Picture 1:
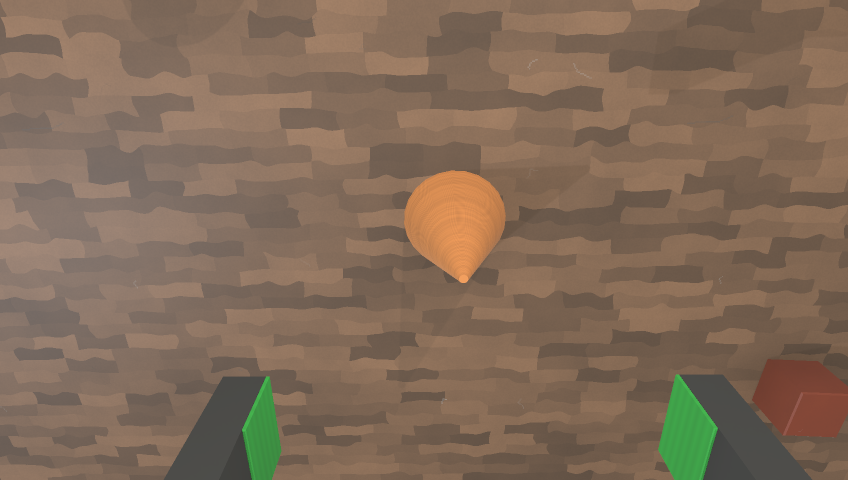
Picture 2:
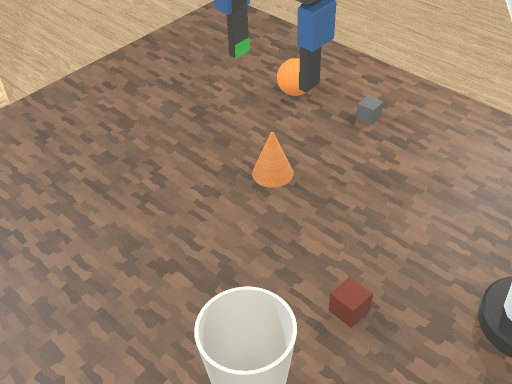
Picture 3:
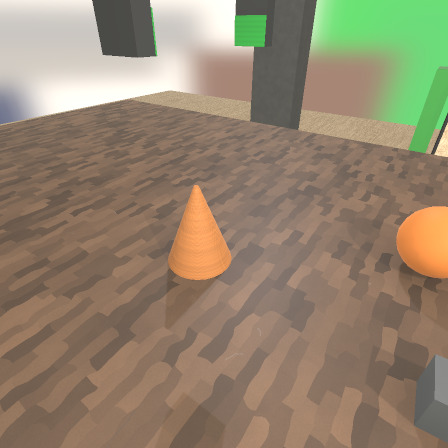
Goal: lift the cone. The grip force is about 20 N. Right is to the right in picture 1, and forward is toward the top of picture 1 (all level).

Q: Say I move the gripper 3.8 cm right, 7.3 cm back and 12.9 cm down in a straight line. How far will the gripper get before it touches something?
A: All the way
